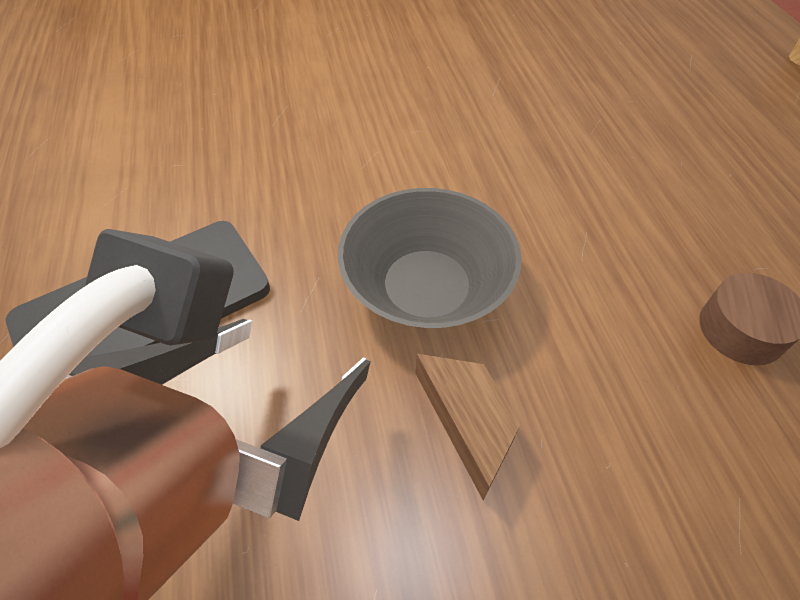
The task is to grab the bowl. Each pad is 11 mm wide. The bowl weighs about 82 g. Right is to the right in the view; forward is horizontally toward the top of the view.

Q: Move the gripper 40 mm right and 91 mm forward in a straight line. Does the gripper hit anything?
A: Yes.
